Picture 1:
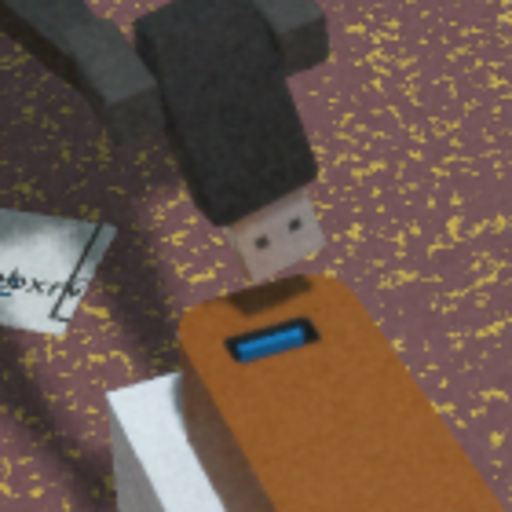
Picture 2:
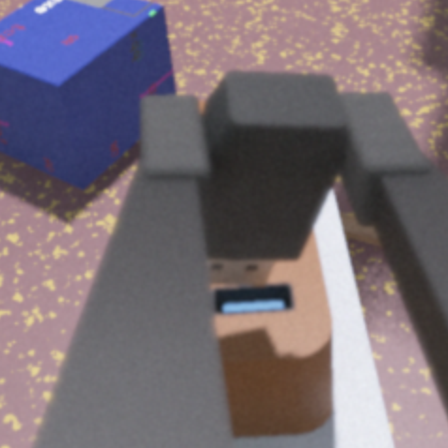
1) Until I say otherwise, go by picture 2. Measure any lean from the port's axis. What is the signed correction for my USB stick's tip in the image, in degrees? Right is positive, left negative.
13.2°

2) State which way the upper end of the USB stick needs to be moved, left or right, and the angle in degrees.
Left, 13.2 degrees

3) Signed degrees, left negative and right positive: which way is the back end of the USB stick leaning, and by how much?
+13.2°

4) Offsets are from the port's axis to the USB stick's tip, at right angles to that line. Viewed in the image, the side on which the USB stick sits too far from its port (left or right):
Left

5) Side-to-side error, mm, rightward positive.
-4 mm

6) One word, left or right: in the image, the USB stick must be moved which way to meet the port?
right

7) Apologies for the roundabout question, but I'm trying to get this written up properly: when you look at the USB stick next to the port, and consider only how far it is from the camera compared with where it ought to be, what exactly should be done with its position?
Move it farther from the camera

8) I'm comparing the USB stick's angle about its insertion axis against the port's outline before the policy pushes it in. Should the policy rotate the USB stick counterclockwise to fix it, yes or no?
No.

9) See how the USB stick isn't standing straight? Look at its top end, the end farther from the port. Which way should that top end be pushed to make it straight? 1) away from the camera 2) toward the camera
1
